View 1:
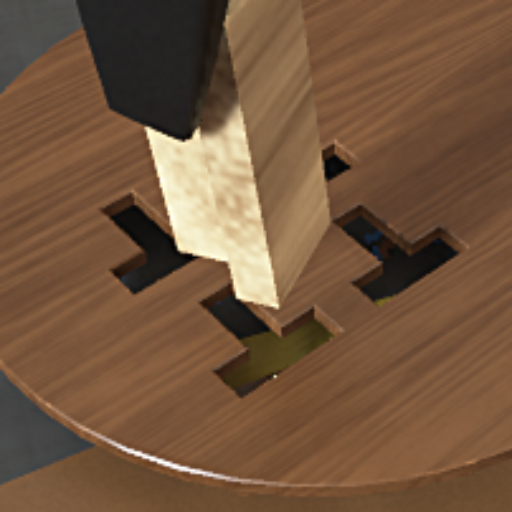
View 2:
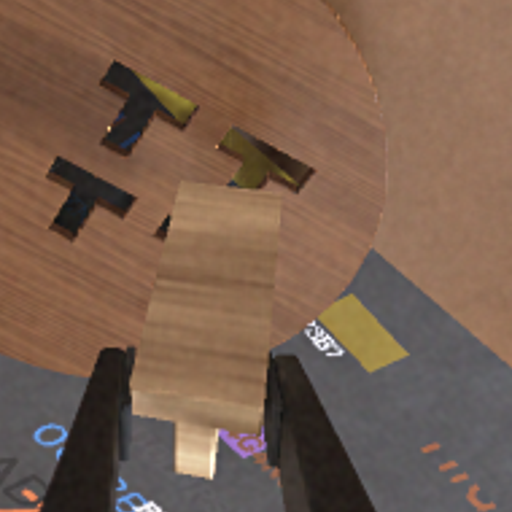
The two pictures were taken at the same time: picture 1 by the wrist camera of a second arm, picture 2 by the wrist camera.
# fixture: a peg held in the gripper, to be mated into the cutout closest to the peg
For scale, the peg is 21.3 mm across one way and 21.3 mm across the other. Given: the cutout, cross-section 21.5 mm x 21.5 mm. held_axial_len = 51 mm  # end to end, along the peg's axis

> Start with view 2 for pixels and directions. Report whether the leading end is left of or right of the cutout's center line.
Left
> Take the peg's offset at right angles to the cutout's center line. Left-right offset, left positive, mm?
3.6 mm
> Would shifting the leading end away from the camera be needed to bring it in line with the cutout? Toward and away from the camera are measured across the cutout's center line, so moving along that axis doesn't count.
No
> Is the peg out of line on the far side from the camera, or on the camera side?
On the far side from the camera, 1.4 mm.
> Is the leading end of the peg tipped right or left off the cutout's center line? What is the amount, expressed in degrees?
2° right
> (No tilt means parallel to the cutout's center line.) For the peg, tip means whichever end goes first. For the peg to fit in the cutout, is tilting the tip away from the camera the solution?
Yes
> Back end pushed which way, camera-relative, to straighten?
Toward the camera.
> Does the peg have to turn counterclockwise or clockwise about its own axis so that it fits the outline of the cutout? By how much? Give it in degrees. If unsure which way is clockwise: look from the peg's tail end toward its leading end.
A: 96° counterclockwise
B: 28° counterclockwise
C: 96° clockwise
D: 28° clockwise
D
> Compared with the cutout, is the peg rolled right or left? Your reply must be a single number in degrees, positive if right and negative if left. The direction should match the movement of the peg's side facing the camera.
-28
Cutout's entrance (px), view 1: x=253, y=326
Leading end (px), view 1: x=246, y=253
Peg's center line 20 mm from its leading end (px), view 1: x=226, y=155
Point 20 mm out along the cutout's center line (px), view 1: x=241, y=244
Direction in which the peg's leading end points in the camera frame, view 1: [0.01, 0.64, 0.76]
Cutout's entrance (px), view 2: x=249, y=180
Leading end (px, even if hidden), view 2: x=228, y=222
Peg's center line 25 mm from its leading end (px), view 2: x=214, y=314
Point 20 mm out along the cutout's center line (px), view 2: x=244, y=237
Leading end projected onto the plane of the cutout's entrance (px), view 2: x=232, y=184
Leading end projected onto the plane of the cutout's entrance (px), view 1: x=254, y=309
